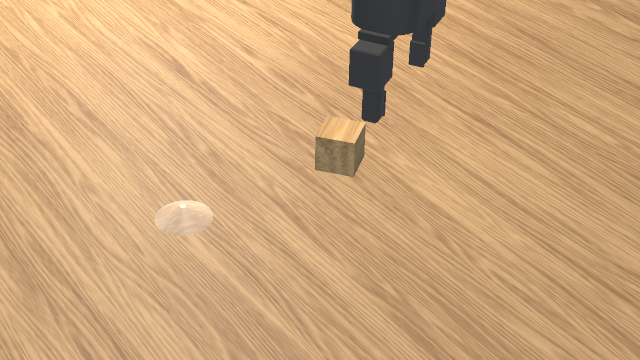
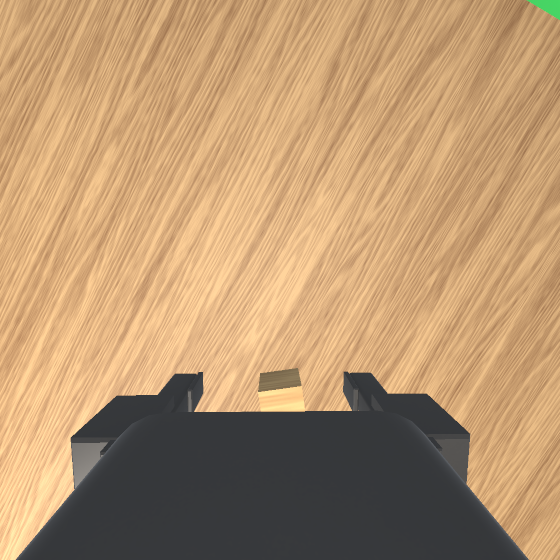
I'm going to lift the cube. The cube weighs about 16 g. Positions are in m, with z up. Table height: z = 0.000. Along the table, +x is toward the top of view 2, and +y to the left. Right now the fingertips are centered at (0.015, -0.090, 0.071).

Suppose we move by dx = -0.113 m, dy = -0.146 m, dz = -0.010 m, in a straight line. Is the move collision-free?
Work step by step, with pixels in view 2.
Path of the gripper's tip: (273, 382) to (516, 551)
Height above the table: 0.071 m to 0.060 m
Nothing is in the way.
Answer: Yes

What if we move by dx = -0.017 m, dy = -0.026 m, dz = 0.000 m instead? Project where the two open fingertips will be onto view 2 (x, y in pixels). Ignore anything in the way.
(254, 412) and (391, 411)

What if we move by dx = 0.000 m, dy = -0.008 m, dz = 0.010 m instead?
(216, 391) and (365, 390)

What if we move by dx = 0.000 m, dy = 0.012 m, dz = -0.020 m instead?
(192, 366) and (315, 366)

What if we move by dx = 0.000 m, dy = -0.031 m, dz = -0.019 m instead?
(265, 366) and (388, 366)
